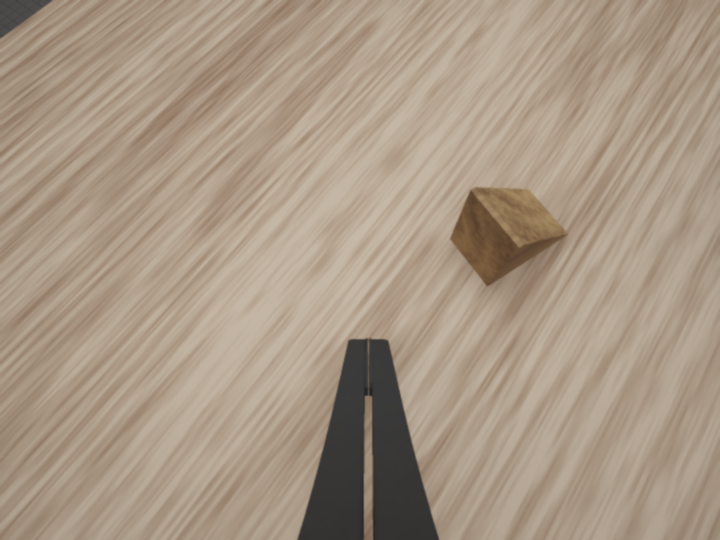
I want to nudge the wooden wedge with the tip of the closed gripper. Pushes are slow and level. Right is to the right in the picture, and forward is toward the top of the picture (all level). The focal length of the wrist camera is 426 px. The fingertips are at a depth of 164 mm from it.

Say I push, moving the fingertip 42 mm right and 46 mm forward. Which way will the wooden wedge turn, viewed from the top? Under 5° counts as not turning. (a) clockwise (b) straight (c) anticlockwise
a
